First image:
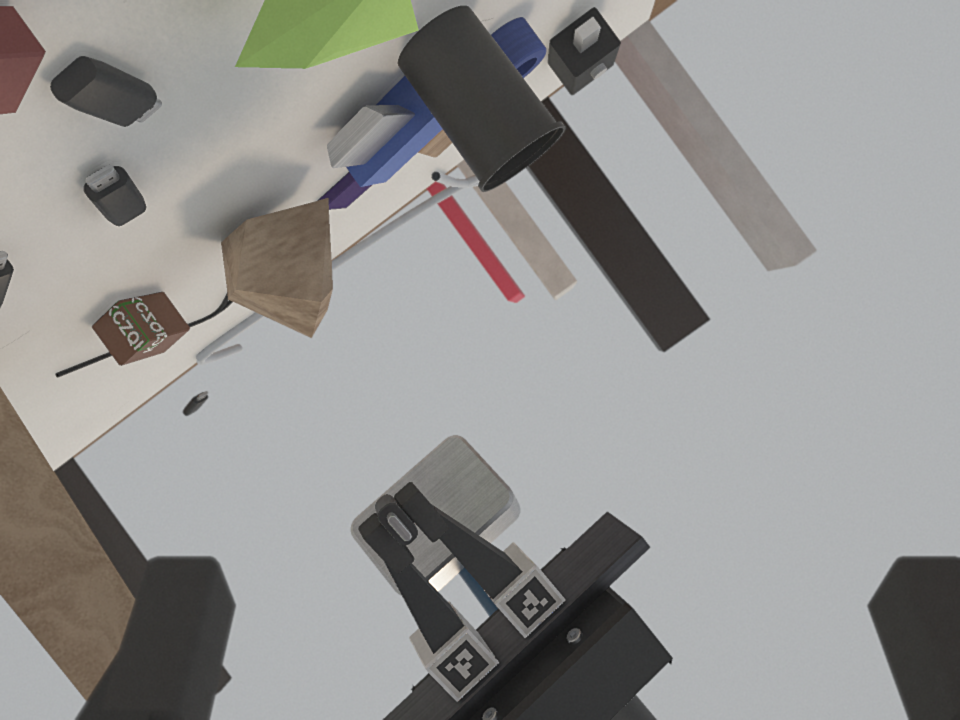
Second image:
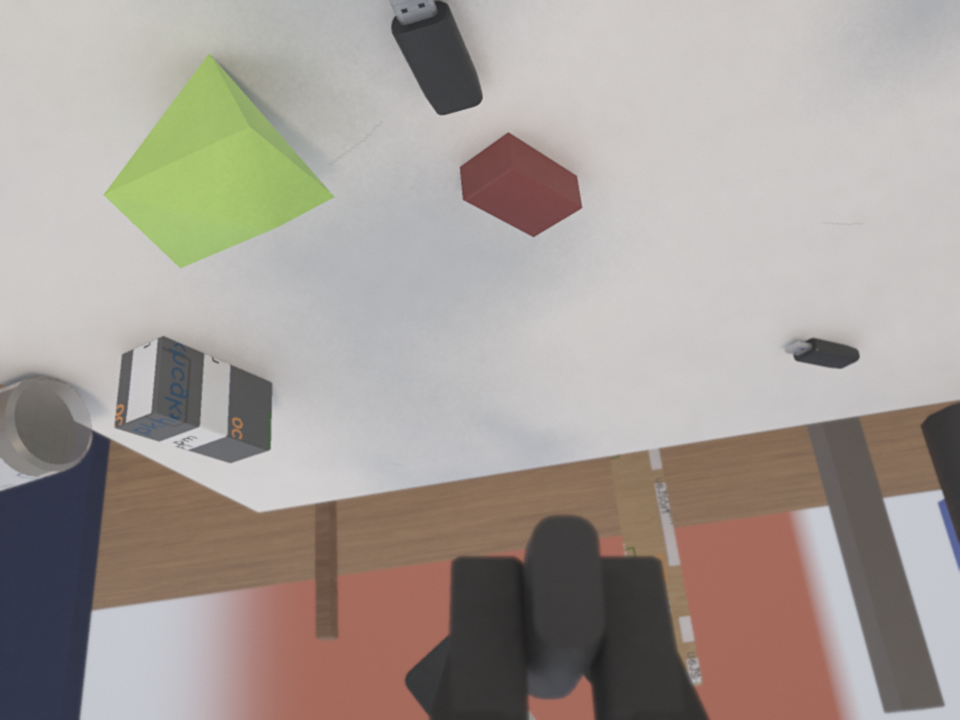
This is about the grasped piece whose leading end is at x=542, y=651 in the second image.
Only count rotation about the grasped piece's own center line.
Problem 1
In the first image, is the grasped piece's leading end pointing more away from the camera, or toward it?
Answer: toward
